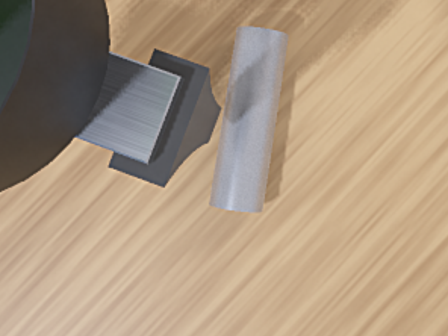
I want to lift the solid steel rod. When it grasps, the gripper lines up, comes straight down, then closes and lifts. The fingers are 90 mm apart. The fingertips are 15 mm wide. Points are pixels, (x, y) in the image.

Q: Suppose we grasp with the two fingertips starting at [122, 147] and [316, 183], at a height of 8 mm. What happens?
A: It's held firmly, and lifts cleanly.
